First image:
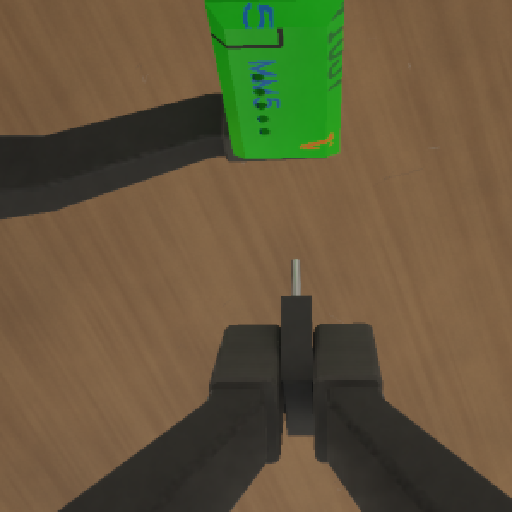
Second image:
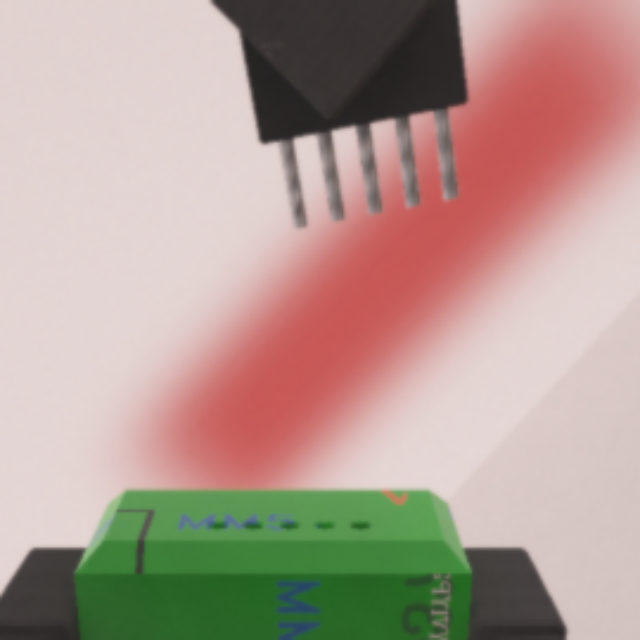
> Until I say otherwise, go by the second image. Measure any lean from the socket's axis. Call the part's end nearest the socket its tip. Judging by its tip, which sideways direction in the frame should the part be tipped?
Left
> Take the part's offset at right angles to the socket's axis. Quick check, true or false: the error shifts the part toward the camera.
False
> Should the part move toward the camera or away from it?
toward
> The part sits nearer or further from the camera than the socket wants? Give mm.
Further, 5.7 mm.
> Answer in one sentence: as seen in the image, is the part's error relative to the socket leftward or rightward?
Its error is rightward.
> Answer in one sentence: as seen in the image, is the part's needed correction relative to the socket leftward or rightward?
Its needed correction is leftward.
